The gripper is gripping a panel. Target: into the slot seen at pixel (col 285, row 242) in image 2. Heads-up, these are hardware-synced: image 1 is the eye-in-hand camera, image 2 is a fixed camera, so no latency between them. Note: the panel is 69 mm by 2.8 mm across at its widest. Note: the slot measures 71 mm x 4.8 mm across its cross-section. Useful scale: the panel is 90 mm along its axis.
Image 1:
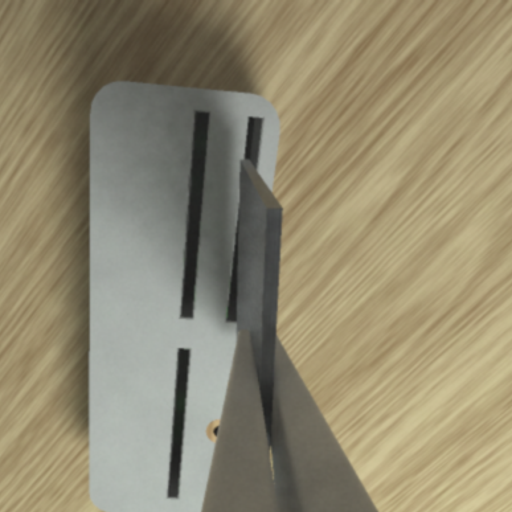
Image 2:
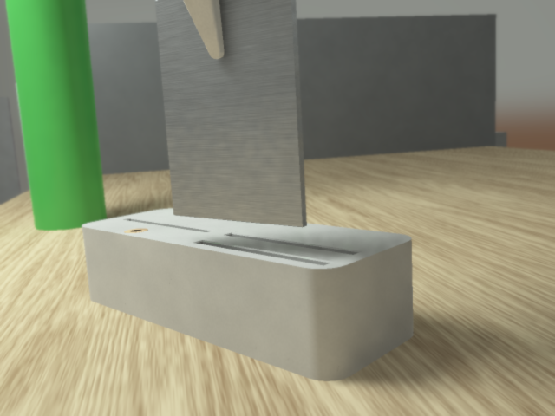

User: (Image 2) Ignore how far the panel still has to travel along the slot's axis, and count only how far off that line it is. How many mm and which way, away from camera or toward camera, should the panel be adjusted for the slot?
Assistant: 4.4 mm away from the camera.
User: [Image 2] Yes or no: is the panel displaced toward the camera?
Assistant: Yes
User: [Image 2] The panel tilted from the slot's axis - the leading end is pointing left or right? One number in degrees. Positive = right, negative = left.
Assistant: 0
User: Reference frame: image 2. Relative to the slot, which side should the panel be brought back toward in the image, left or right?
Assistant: Right
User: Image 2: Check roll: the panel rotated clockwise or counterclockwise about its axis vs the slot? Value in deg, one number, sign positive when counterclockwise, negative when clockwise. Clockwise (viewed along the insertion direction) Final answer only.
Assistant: 5
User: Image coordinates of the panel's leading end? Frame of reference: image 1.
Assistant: (241, 266)
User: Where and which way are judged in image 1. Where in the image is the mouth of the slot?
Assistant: (193, 222)
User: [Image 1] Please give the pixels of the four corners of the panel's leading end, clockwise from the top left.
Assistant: (240, 159), (248, 159), (243, 358), (235, 358)
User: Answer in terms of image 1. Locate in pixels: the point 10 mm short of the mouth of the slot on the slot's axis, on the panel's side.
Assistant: (193, 228)
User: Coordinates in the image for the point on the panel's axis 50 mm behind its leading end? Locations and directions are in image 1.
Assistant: (252, 317)
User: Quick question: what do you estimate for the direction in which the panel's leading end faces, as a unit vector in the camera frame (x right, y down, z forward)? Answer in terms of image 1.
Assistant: [0.00, -0.41, 0.91]
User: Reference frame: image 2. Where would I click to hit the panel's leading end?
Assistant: (234, 220)
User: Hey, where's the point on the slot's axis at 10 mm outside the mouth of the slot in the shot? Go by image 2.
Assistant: (284, 218)
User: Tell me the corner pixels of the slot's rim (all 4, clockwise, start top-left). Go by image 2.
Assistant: (224, 234), (231, 232), (360, 251), (352, 254)
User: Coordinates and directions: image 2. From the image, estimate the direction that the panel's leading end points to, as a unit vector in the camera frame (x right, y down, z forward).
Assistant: [0.06, 0.99, 0.16]
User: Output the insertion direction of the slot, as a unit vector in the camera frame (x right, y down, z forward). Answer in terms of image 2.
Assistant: [0.06, 0.99, 0.16]
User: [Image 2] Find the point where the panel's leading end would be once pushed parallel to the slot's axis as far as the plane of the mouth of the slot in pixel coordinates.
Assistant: (236, 248)
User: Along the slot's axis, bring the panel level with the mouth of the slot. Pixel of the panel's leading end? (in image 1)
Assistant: (240, 258)
